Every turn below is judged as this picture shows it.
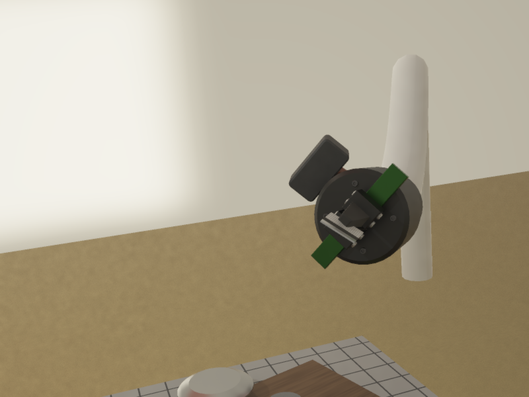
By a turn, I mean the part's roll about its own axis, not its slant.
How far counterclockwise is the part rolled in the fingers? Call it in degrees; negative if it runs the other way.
10
